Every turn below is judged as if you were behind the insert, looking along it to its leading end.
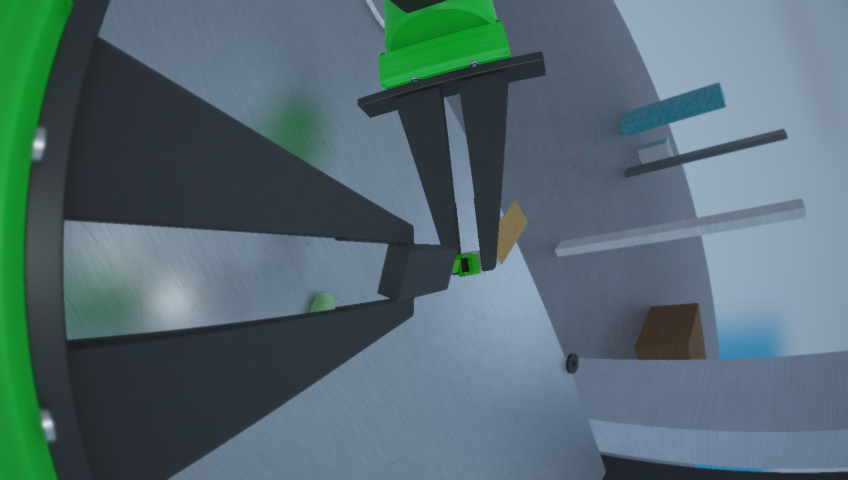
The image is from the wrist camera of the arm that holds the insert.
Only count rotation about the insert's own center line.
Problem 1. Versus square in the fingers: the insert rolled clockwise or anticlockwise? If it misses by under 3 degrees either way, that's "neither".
Clockwise
